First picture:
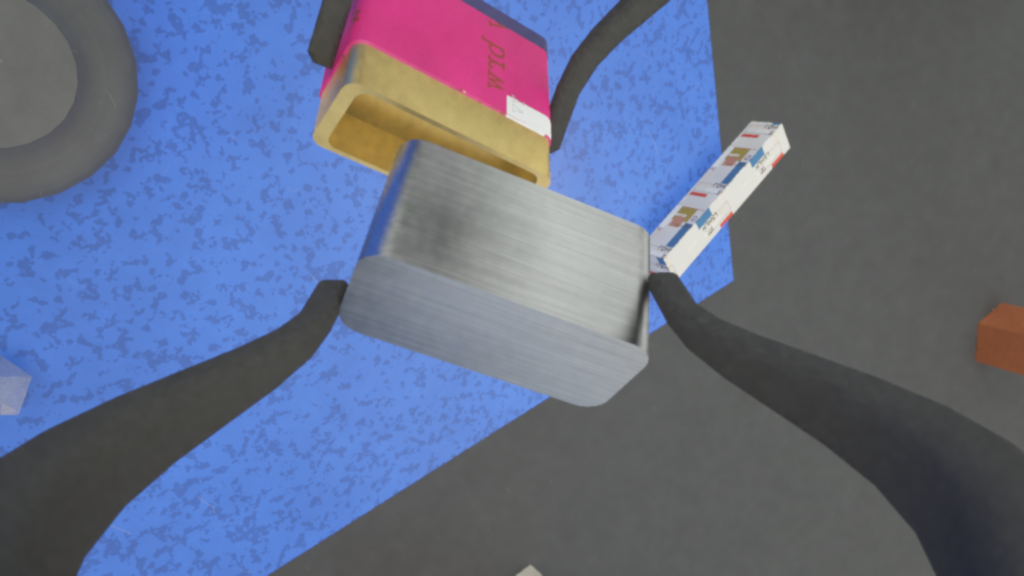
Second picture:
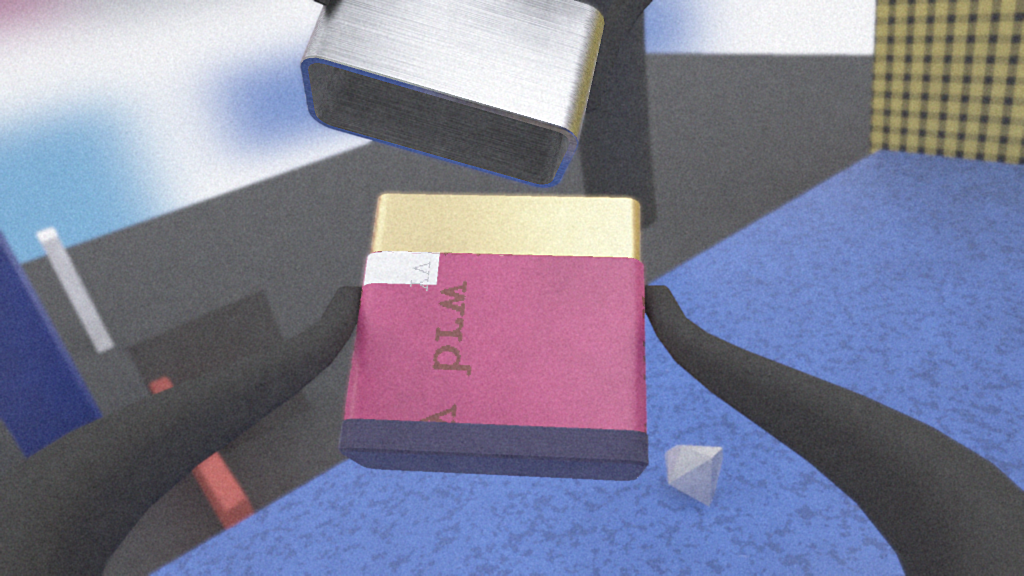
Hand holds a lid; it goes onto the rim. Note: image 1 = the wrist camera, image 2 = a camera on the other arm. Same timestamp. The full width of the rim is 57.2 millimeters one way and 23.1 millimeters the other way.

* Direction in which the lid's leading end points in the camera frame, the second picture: [-0.22, 0.91, -0.36]
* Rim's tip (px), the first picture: (436, 161)
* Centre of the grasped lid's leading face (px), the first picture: (513, 222)
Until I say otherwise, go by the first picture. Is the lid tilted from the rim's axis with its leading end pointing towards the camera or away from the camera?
Away
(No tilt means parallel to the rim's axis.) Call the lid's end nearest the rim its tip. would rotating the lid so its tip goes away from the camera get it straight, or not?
no
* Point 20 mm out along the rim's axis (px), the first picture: (431, 224)
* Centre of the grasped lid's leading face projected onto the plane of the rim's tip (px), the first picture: (513, 165)
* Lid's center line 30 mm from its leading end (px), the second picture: (469, 25)
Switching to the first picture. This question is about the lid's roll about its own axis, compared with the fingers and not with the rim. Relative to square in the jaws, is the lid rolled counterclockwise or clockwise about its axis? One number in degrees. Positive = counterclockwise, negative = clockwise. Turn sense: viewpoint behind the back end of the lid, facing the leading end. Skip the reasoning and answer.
-22
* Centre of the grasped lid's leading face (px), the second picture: (437, 128)
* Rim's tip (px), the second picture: (509, 221)
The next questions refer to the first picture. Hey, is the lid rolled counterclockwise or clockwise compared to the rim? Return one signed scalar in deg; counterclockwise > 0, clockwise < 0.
13
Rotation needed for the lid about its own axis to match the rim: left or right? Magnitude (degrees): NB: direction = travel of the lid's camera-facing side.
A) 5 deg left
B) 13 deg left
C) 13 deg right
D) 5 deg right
C
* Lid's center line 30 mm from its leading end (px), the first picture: (495, 324)
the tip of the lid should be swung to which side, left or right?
left
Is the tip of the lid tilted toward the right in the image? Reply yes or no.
yes
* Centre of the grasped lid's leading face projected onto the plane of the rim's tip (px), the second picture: (430, 198)
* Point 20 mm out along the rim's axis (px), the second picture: (514, 146)
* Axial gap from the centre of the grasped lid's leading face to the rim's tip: 18 mm
